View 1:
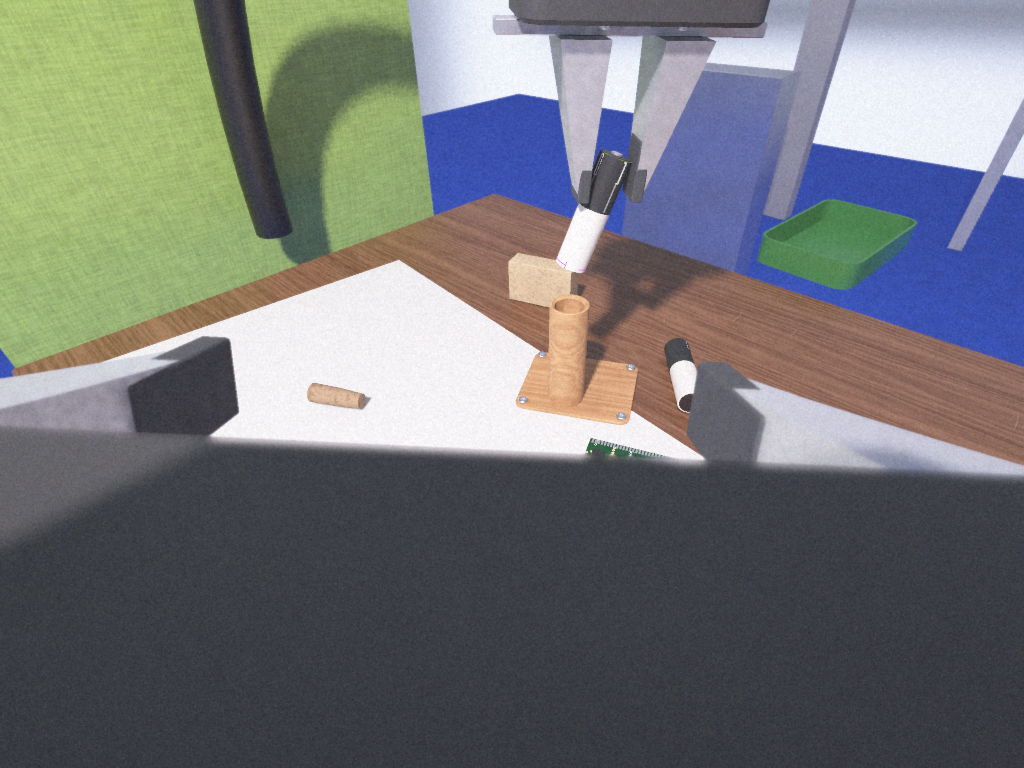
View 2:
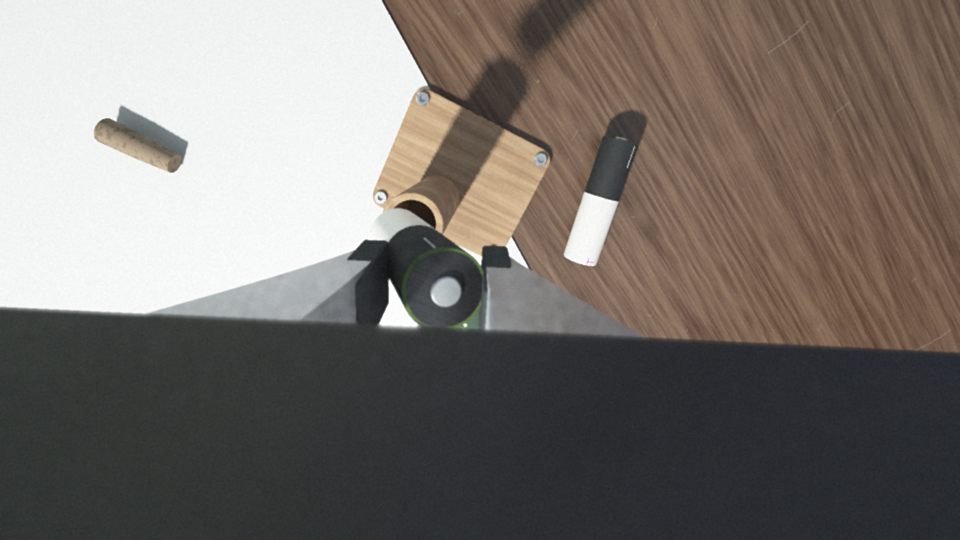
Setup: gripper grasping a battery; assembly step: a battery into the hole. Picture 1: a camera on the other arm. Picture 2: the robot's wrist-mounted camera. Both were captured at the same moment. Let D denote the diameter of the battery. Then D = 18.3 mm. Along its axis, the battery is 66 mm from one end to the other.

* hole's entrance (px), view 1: (569, 304)
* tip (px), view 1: (570, 266)
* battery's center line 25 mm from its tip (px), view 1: (586, 226)
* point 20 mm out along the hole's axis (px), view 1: (570, 274)
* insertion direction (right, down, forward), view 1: [0.03, 0.78, 0.62]
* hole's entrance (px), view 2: (411, 224)
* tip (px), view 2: (397, 235)
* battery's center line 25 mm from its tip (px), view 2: (410, 250)
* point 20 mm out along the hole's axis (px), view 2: (401, 235)
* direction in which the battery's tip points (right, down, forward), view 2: [-0.31, -0.25, 0.92]
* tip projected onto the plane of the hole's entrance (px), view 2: (411, 221)
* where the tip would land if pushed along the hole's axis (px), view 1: (568, 303)

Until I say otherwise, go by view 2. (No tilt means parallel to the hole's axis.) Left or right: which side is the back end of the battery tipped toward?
Right

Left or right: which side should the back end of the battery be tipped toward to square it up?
Left

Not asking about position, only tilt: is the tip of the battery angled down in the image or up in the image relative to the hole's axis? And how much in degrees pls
1 deg down

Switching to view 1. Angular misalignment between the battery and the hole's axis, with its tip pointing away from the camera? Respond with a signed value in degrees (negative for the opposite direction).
-7

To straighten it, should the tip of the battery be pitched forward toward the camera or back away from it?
The tip should be pitched back away from the camera.
